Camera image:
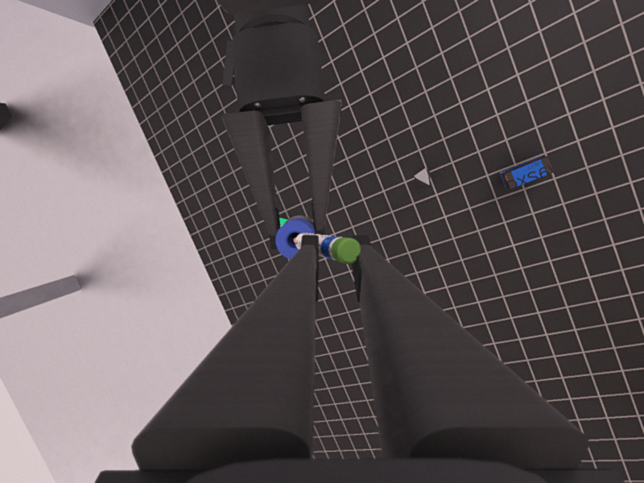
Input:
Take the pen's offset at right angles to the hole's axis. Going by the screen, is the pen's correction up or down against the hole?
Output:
The correction is down on the screen.

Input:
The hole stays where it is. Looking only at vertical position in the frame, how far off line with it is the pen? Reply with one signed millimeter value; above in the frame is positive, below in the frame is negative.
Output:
+2.0 mm

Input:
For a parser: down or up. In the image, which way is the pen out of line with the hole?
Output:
up

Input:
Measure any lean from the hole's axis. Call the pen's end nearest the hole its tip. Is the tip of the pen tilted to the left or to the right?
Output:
The tip is tilted to the left.

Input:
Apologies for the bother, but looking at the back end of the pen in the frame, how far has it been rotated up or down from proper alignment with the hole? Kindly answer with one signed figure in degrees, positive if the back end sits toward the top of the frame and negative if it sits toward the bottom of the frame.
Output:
+3°

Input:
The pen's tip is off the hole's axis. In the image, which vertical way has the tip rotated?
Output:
Down

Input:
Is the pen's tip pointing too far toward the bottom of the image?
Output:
Yes
